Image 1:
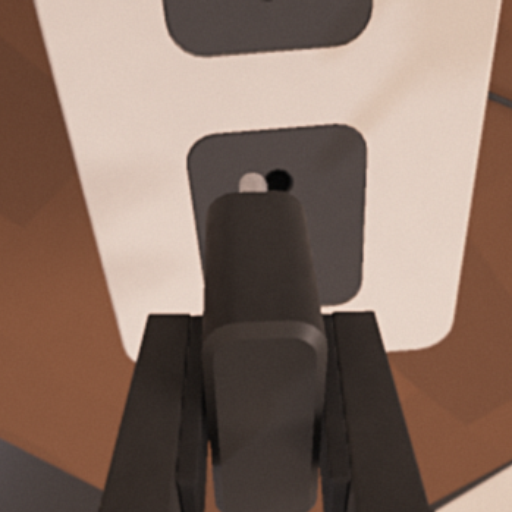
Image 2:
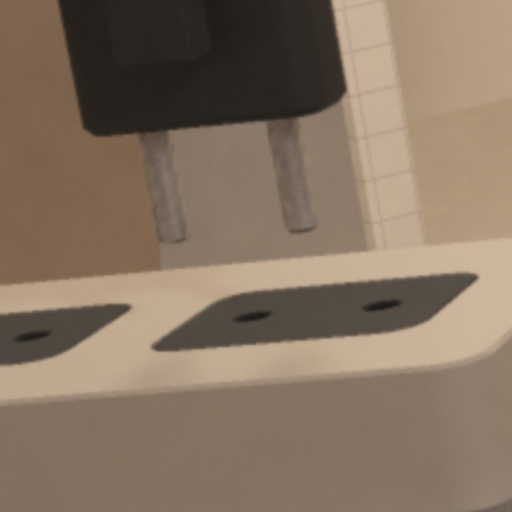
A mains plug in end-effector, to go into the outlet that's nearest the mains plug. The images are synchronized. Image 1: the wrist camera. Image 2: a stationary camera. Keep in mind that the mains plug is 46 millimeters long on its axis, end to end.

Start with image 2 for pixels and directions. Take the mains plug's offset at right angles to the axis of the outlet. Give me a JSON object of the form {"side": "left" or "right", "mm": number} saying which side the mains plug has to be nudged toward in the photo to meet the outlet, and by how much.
{"side": "right", "mm": 9}
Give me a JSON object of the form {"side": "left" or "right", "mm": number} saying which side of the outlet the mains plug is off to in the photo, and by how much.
{"side": "left", "mm": 9}
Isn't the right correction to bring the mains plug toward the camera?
No
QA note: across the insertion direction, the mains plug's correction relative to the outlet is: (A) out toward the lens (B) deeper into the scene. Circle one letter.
B
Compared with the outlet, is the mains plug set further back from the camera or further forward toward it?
Further forward
